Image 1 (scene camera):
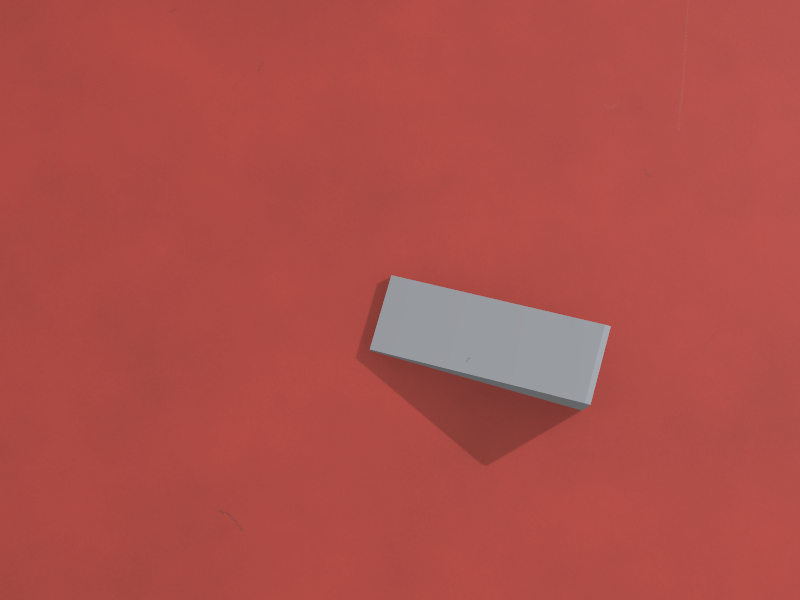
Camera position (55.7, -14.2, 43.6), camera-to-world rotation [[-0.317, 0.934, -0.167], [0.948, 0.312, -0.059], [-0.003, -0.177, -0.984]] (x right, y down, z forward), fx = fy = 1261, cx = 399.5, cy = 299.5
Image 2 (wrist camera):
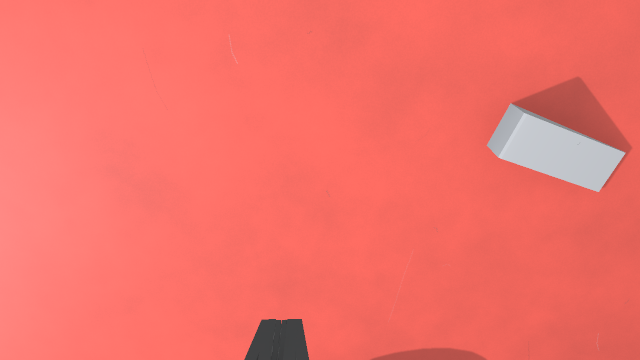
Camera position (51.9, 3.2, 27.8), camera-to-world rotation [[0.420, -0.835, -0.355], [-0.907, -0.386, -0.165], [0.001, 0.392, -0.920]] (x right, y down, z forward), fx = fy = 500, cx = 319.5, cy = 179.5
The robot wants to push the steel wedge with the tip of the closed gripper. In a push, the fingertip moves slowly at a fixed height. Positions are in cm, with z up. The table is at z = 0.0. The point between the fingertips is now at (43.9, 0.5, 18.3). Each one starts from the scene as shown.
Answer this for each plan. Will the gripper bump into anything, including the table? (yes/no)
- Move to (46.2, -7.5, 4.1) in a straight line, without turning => no
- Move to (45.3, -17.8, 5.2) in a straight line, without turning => no
